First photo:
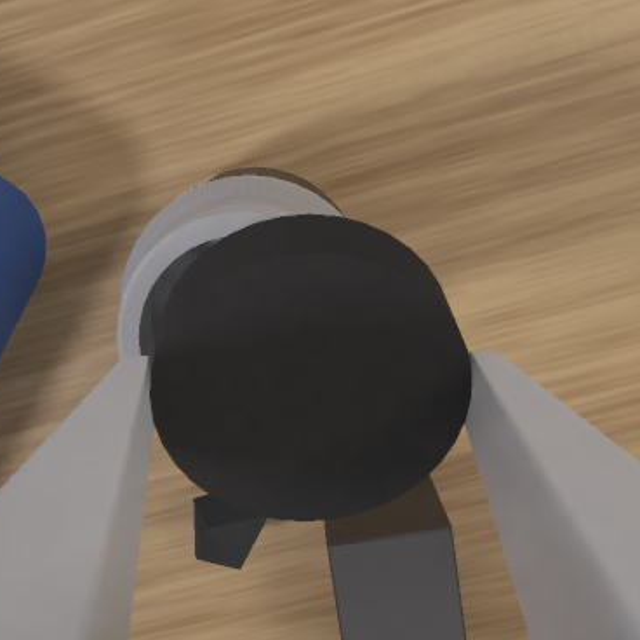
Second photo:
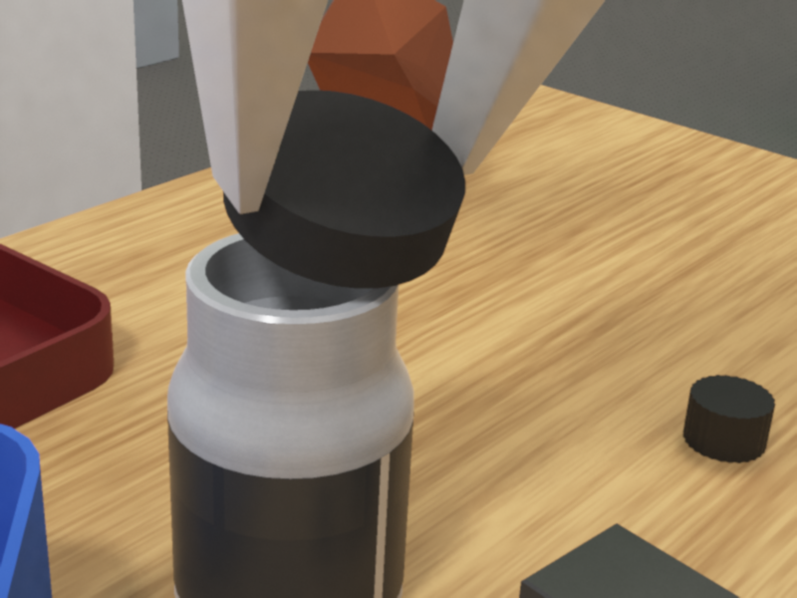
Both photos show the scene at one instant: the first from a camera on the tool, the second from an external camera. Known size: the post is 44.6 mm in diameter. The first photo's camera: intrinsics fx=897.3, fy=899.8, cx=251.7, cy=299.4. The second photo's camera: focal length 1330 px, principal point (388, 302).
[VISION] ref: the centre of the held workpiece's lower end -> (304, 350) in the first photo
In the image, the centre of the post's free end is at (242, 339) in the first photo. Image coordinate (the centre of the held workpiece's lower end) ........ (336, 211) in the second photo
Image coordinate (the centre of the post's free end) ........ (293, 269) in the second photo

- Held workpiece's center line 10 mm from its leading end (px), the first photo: (309, 384)
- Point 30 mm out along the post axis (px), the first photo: (232, 386)
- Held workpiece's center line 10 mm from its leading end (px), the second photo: (347, 173)
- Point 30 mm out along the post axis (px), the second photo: (294, 133)
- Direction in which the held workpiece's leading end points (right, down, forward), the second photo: [-0.25, 0.73, 0.64]
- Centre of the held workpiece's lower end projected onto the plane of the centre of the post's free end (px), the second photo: (335, 257)
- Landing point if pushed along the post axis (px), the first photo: (303, 335)
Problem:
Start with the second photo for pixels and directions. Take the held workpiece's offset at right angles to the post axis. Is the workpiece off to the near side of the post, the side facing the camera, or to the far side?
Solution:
far
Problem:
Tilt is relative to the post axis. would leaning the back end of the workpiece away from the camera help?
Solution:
yes
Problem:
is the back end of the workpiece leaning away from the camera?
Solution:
no
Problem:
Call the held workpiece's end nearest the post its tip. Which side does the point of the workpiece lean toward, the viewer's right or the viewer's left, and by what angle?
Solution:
The viewer's left, 11.4°
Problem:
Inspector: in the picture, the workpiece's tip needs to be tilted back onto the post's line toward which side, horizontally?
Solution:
Right
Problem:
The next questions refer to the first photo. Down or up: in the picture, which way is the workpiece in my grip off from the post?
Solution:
up
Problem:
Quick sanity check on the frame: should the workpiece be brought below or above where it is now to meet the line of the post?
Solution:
Below
